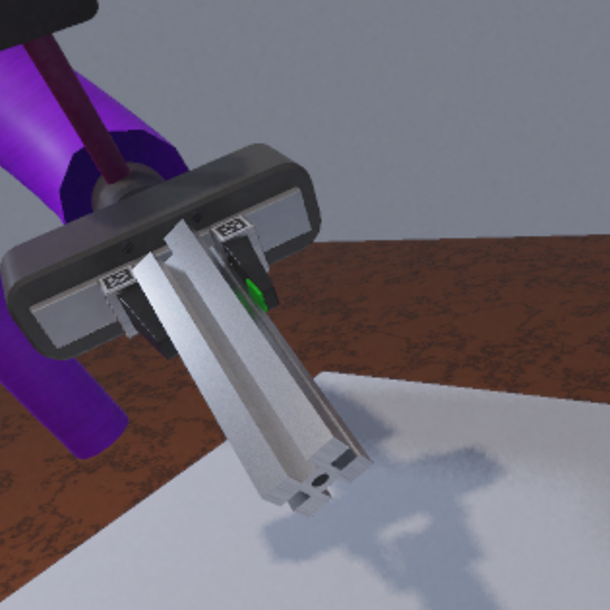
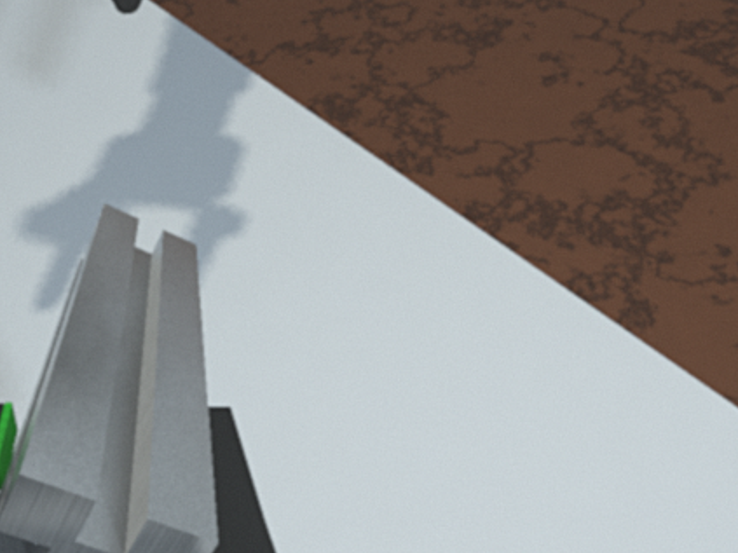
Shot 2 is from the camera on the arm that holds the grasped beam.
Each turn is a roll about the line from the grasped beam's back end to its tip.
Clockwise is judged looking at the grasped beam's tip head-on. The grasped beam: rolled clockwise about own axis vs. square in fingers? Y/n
no
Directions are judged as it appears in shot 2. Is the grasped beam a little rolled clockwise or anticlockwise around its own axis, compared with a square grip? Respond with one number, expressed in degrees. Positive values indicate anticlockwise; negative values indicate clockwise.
-24
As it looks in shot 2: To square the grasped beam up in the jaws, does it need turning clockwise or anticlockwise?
anticlockwise
